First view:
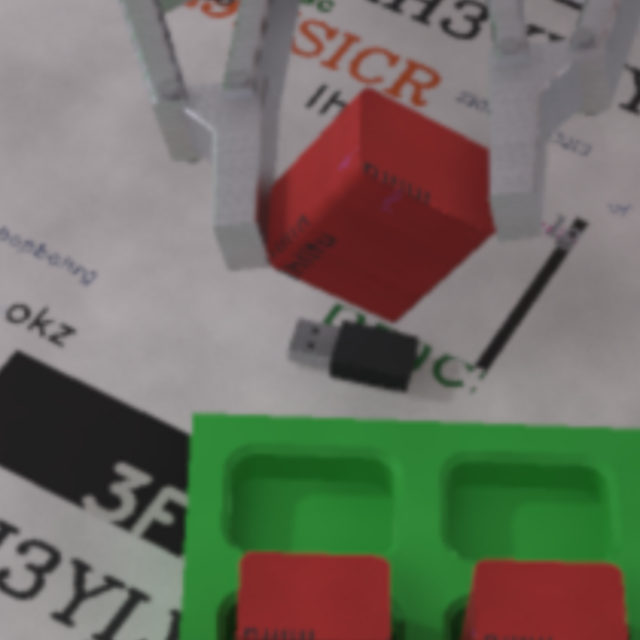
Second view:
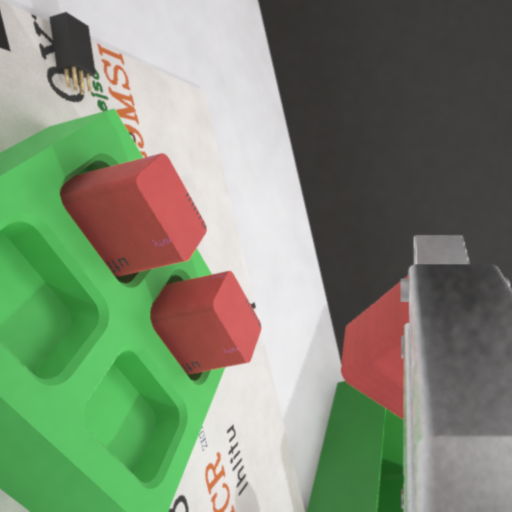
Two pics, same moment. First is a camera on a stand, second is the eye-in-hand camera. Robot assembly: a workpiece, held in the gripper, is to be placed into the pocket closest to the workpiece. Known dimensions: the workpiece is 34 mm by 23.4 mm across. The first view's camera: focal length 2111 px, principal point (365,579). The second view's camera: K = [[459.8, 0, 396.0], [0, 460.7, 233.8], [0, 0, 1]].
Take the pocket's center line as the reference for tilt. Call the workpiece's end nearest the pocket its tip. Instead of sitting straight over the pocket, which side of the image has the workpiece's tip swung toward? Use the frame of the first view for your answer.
Left
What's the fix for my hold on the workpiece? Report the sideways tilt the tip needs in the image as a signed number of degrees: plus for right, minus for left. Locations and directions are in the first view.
30.7°
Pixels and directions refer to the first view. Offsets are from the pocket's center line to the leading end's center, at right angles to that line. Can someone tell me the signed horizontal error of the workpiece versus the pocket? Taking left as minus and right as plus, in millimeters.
+1 mm
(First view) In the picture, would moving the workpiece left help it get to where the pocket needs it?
Yes
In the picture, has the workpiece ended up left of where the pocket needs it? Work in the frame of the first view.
No
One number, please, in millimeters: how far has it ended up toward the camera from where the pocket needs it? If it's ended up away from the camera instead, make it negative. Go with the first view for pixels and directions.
-3 mm
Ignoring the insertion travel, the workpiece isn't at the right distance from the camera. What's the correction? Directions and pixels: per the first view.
Bring it closer to the camera.
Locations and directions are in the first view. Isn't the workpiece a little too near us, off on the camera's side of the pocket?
No
